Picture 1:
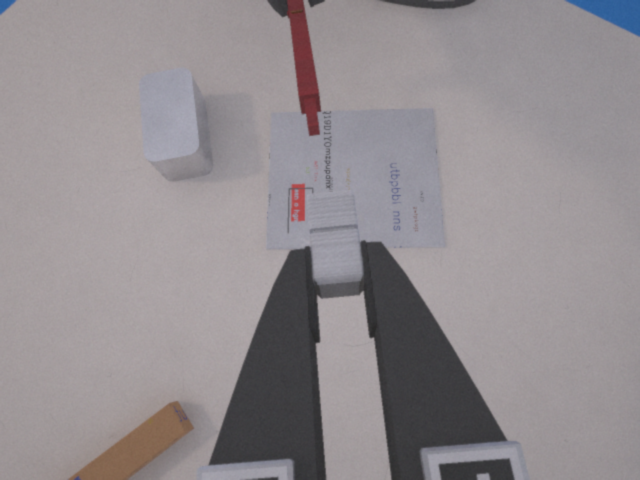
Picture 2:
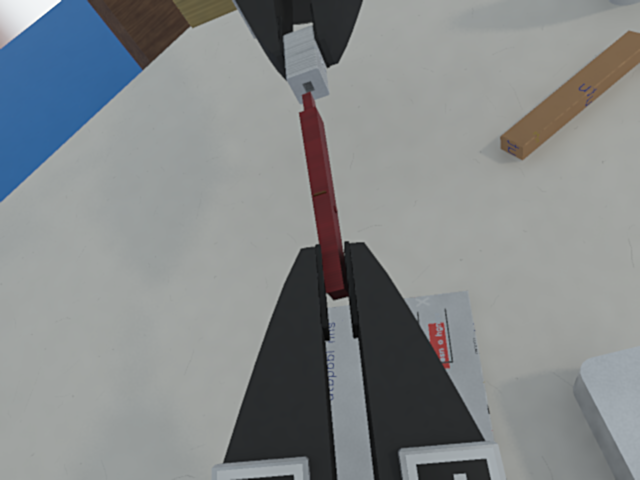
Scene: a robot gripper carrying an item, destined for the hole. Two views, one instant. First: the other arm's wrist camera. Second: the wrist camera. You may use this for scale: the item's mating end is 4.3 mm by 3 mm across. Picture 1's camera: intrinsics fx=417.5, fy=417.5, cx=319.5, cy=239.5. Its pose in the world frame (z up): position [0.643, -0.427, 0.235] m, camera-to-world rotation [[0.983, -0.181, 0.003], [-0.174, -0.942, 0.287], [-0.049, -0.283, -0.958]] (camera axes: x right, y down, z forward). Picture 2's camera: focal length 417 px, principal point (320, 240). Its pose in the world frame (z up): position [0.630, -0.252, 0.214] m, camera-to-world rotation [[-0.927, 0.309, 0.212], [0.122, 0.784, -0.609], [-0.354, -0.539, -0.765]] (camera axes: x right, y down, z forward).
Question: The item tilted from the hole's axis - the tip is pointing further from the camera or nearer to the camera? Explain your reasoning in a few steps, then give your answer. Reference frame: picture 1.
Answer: Tip at (314, 130)
30 mm back along its center line: (302, 47)
If it were straight, that would be at (307, 50)
The difference has a component of 3.7 px nearer to the camera
At about 2.91 px/mm, that's 3.7 / 2.91 = 1.3 mm
Its tail end leans asin(1.3 / 30) = 2° that way, so its tip points further from the camera
=> further

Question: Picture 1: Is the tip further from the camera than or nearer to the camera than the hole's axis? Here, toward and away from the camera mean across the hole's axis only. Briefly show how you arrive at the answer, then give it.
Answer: Picture 1: tip at (314, 130), hole at (331, 204)
Picture 2: tip at (308, 97), hole at (308, 87)
Let g be the gap along the axis, d the offset away from picture 1's camera, and s the offset to the right in picture 1
s ≈ -2.7 mm
In picture 1 it looks 19.7 mm out along the axis: 0.86 g - 0.51 d - 0.01 s = 19.7
In picture 2 it looks 3.2 mm out along the axis: 0.68 g + 0.71 d + 0.21 s = 3.2
Solving: g = 16.6 mm, d = -10.6 mm
=> nearer

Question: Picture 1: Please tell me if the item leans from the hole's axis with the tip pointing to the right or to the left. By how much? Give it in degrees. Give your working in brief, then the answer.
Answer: Tip at (314, 130)
30 mm back along its center line: (302, 47)
If it were straight, that would be at (307, 50)
The difference has a component of 4.6 px to the left
At about 3.43 px/mm, that's 4.6 / 3.43 = 1.3 mm
Its tail end leans asin(1.3 / 30) = 2° that way, so its tip points to the right
=> 2° right

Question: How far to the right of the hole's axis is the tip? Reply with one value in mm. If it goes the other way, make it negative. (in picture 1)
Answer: -2.7

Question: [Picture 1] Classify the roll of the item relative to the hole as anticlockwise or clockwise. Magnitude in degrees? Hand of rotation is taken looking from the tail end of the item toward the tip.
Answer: 0°
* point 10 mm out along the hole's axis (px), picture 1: (328, 173)
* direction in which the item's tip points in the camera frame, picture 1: [0.12, 0.91, -0.40]
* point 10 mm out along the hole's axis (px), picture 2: (310, 107)
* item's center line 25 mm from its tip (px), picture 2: (317, 157)
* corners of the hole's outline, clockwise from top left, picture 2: (301, 84), (310, 80), (315, 90), (306, 93)
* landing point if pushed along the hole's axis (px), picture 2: (304, 61)
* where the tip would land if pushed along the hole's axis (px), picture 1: (318, 183)
